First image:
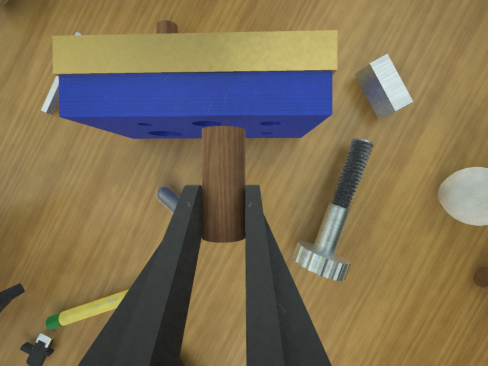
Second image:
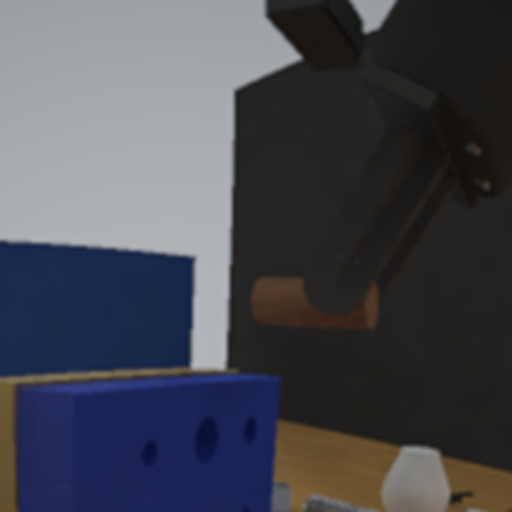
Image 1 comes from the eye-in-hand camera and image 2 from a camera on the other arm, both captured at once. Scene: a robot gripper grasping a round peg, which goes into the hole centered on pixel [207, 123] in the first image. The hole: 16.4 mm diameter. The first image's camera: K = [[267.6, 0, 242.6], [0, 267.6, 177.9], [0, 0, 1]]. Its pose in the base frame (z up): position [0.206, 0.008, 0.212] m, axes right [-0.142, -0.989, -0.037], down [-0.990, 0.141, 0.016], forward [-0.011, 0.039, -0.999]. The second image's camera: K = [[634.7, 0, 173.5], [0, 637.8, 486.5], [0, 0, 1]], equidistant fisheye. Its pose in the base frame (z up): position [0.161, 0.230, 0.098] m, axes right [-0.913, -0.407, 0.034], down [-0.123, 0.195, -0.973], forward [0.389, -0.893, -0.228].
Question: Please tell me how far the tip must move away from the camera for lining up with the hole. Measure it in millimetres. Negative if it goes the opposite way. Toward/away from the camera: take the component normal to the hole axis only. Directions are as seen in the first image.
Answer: 50

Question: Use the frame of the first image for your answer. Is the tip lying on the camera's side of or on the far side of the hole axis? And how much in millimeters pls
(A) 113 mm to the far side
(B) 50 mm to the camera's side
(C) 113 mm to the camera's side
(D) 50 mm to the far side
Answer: B

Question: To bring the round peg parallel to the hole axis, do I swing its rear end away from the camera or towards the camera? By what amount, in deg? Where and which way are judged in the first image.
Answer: 0.7 degrees away
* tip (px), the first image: (223, 130)
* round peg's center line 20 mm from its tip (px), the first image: (223, 184)
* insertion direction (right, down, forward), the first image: [0.00, -1.00, -0.02]
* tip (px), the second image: (261, 301)
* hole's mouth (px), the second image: (206, 440)
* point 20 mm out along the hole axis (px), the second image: (260, 447)
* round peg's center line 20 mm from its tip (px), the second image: (315, 302)
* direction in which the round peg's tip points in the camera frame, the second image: [-0.85, -0.14, 0.51]
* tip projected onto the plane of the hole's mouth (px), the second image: (232, 301)
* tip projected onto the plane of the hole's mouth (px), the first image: (223, 99)
